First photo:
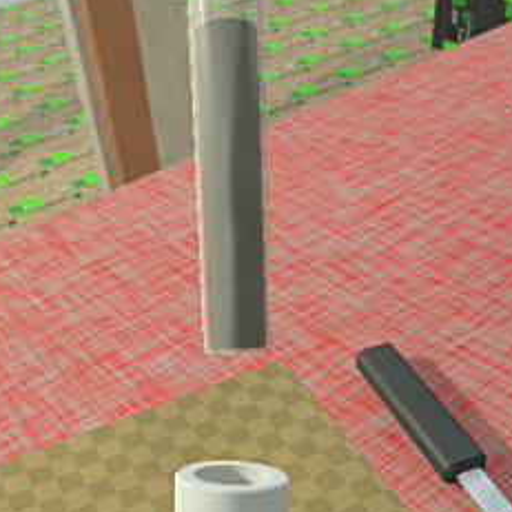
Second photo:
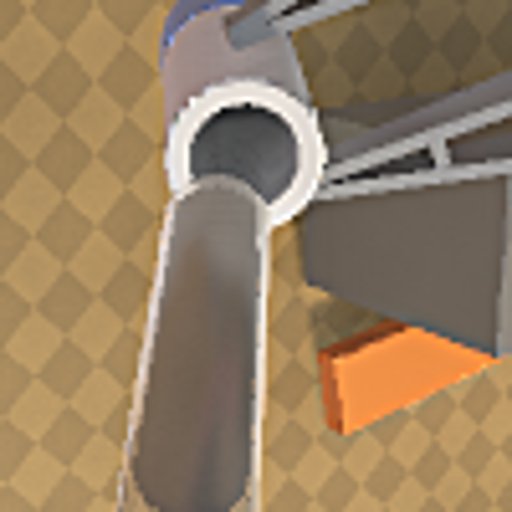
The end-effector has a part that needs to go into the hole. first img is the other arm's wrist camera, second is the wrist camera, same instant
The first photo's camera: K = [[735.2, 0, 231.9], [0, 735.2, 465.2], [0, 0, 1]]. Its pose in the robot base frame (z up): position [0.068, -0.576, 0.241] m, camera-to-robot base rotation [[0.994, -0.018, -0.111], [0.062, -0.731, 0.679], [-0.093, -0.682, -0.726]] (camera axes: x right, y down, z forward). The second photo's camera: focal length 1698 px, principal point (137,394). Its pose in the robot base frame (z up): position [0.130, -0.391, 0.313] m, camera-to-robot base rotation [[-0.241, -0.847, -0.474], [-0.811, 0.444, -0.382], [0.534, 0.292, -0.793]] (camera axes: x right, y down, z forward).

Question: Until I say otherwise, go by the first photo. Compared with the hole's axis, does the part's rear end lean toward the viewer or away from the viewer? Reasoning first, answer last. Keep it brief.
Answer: If it were straight, the part would be seen about 84° from end-on
It's seen about 90° from end-on
Its rear end leans 90 - 84 = 6° away from the viewer, so its tip points toward the viewer
Answer: Away
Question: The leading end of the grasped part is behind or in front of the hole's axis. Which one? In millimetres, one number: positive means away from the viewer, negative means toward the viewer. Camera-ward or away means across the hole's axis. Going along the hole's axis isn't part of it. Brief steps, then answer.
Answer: The first photo: tip at (238,353), hole at (232,474)
The second photo: tip at (217,220), hole at (244,158)
Let g be the gap along the axis, d the offset away from the first photo's camera, and s the offset to the right in the first photo
s ≈ 0.3 mm
In the first photo it looks 20.5 mm out along the axis: 0.96 g + 0.26 d = 20.5
In the second photo it looks -4.0 mm across the axis (right is positive): -0.99 d - 0.15 s = -4.0
Solving: g = 20.3 mm, d = 4.0 mm
Answer: 4.0
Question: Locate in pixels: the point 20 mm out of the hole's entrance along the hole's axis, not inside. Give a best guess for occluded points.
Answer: (236,357)
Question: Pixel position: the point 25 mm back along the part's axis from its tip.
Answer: (232,199)
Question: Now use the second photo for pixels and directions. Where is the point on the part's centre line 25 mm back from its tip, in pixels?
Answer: (206,328)
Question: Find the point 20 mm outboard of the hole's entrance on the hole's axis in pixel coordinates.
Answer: (252,210)
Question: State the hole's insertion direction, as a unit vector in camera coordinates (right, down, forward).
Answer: [0.01, -0.42, 0.91]
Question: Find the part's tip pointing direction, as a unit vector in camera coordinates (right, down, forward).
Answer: [0.08, -0.51, 0.86]
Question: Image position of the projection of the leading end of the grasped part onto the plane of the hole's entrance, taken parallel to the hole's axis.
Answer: (211,166)
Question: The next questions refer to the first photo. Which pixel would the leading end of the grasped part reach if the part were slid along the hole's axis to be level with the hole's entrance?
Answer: (234,468)
